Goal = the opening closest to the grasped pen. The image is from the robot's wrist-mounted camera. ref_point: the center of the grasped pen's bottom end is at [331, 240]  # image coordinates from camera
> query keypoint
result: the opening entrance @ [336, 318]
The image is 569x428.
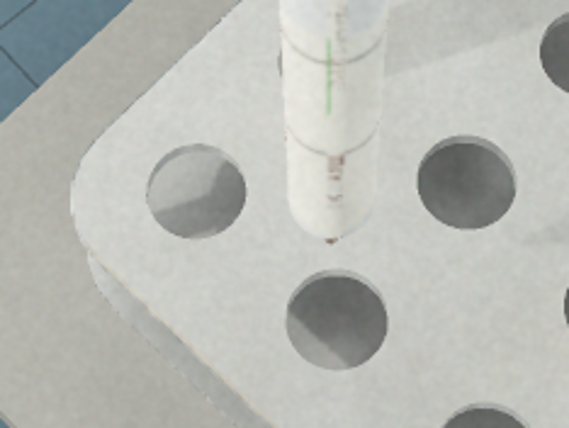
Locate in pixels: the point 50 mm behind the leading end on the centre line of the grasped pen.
[333, 67]
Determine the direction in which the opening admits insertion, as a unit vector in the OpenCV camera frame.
[0.01, 0.47, 0.88]
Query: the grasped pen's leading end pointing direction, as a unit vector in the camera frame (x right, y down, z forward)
[0.01, 0.47, 0.88]
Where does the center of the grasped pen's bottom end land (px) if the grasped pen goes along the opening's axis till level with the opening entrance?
[331, 302]
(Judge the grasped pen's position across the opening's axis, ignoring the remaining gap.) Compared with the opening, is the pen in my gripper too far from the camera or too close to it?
It's too far from the camera.
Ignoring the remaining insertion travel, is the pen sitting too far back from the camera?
Yes.
